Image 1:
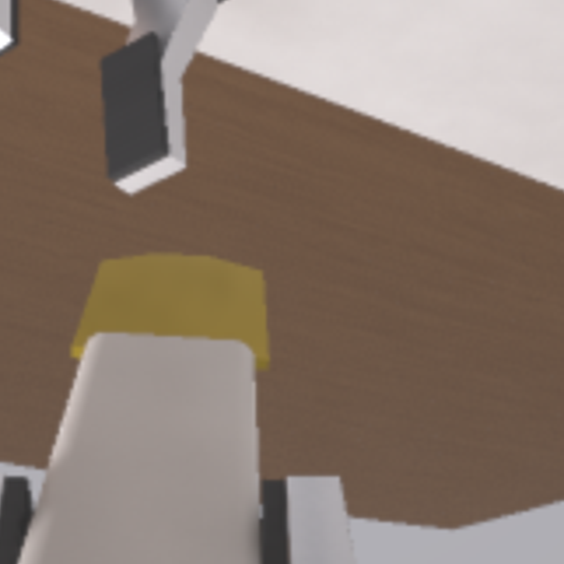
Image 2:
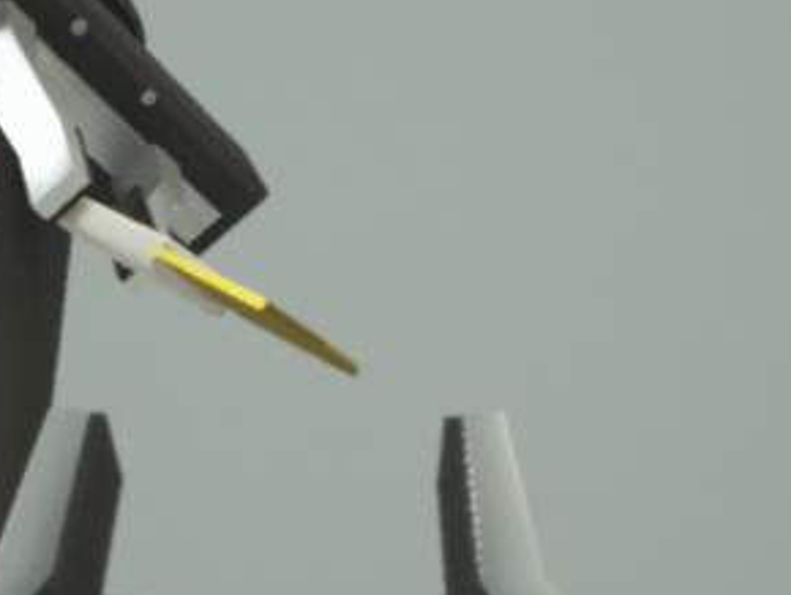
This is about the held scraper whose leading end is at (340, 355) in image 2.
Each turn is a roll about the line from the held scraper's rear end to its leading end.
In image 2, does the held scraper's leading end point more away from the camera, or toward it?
toward
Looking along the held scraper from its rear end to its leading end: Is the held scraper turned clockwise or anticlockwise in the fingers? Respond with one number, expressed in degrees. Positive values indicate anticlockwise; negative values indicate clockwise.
-4
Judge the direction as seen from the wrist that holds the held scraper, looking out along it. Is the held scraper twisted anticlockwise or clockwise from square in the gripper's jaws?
clockwise
